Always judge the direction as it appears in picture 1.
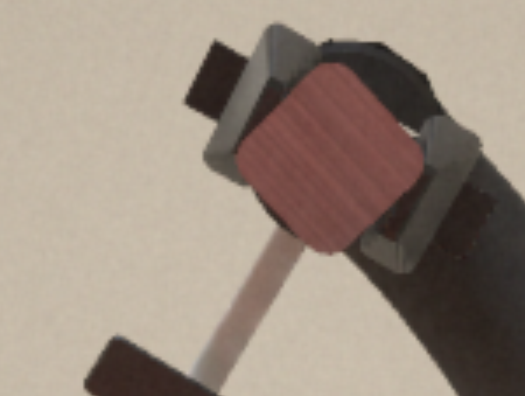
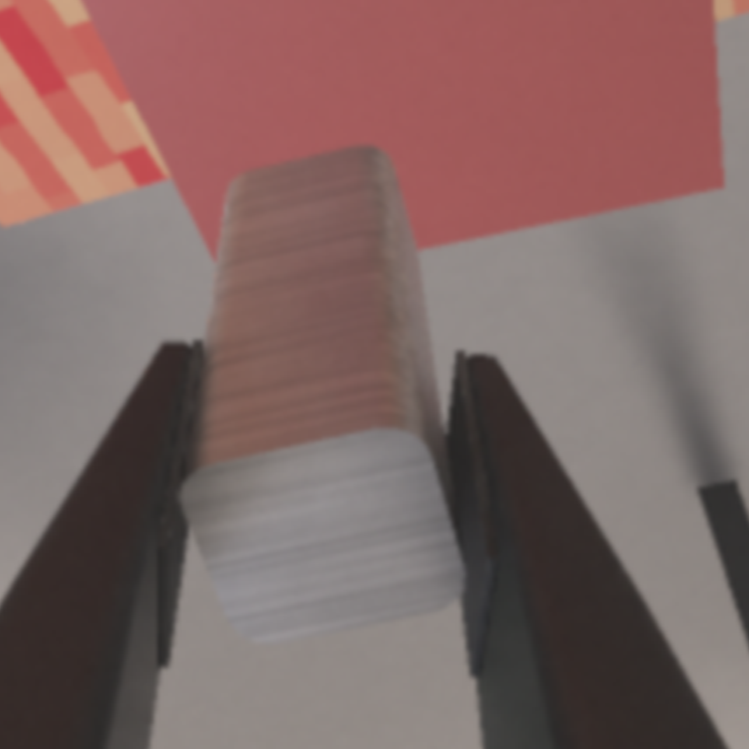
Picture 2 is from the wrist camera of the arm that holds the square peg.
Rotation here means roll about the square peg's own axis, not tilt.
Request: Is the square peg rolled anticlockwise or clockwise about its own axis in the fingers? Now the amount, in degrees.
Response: Clockwise, 18°
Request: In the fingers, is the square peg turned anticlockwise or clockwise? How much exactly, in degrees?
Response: Clockwise, 18°
